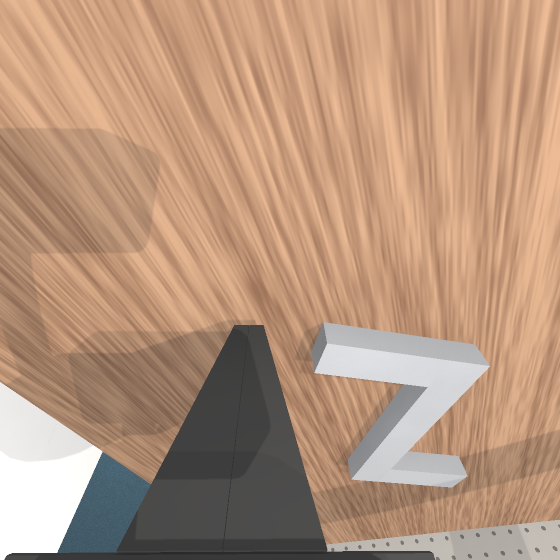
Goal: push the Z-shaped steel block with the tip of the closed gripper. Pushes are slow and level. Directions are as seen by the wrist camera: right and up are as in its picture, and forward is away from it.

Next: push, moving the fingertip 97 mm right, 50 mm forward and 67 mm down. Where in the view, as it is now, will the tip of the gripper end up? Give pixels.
[418, 430]

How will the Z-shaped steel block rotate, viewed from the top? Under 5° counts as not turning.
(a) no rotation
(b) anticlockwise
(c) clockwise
a

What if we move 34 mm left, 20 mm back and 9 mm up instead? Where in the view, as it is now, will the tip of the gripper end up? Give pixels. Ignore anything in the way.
[152, 321]
